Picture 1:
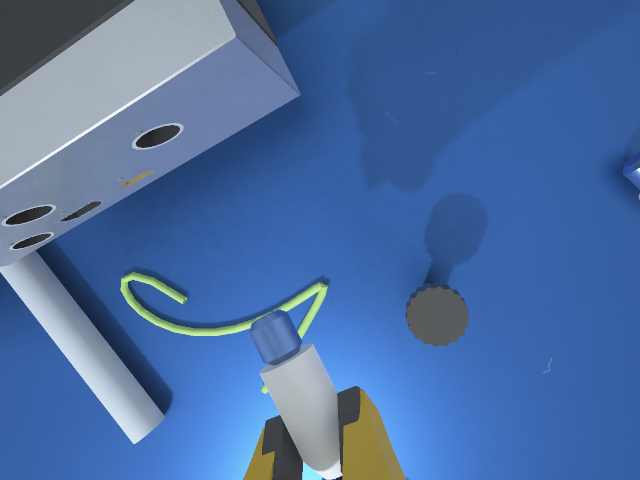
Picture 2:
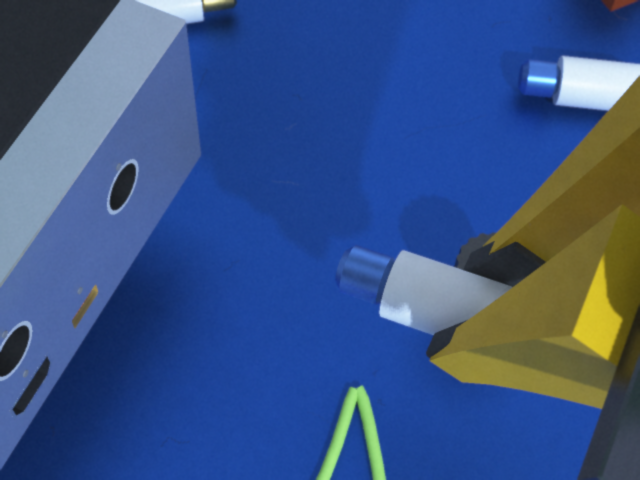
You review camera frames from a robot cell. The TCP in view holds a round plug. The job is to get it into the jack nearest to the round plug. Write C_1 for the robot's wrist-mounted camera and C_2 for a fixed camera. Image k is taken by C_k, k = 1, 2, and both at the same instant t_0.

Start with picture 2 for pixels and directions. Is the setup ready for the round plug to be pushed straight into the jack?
Not yet. Tilt the round plug's back end 4° toward the bottom of the picture and 3° further from the camera, pivoting on its tip. Shift the round plug 0.32 cm toward the bottom of the picture and 0.28 cm nearer to the camera. Then slide it straight in.
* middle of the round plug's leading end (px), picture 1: (265, 316)
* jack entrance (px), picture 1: (158, 136)
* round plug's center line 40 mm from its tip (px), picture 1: (325, 436)
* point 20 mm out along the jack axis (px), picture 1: (188, 196)
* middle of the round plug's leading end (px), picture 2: (342, 266)
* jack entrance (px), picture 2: (122, 186)
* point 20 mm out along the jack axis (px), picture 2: (188, 214)
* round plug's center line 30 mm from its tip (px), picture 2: (451, 303)
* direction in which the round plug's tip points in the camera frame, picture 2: [-0.92, -0.31, 0.24]
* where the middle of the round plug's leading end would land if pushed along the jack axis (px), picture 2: (131, 177)
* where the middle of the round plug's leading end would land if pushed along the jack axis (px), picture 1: (171, 130)
